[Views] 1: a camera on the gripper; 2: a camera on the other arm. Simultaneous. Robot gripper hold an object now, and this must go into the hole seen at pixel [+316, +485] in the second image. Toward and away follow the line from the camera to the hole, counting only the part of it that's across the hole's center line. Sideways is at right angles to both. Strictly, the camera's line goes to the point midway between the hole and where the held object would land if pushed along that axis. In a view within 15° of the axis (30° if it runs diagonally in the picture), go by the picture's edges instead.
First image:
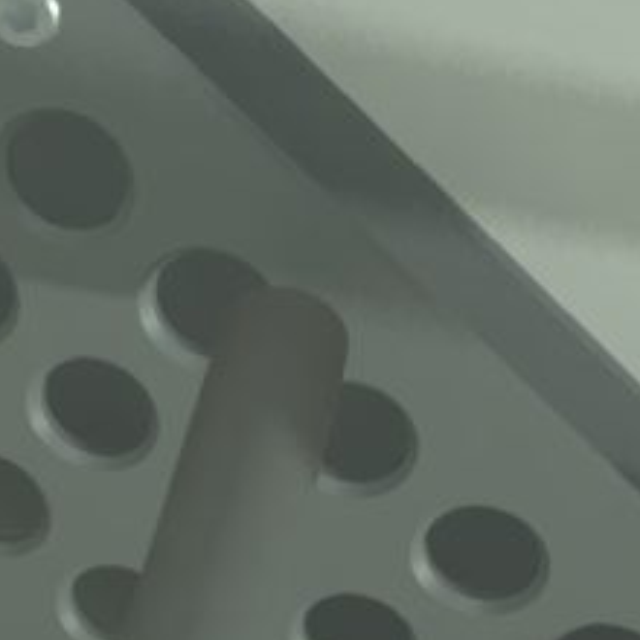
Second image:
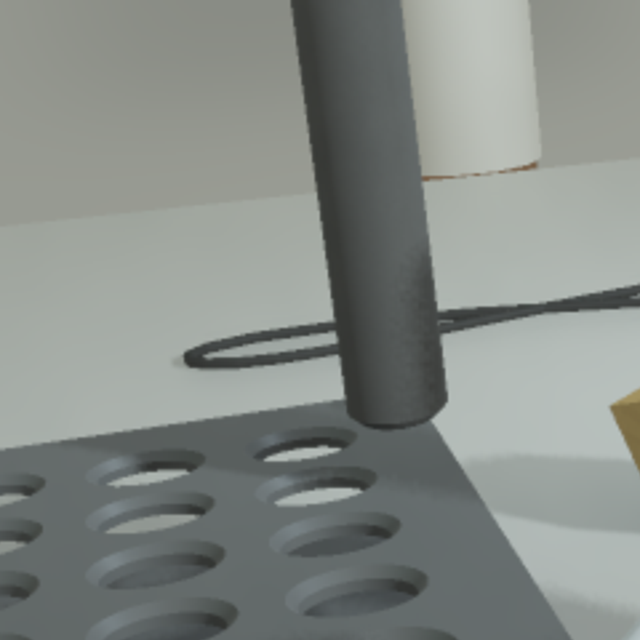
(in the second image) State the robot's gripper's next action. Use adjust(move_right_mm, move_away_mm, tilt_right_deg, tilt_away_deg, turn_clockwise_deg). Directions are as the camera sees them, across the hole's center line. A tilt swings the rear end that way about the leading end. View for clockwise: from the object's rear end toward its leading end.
adjust(-9.8, 3.1, 1, 7, 0)
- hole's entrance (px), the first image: [208, 312]
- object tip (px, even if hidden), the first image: [287, 330]
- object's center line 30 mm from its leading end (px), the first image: [218, 571]
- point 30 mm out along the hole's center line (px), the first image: [109, 504]
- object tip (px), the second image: [398, 414]
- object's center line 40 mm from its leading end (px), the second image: [354, 68]
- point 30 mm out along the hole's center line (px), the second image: [286, 227]
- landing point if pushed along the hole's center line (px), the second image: [406, 481]
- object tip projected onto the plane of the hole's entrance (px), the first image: [308, 284]
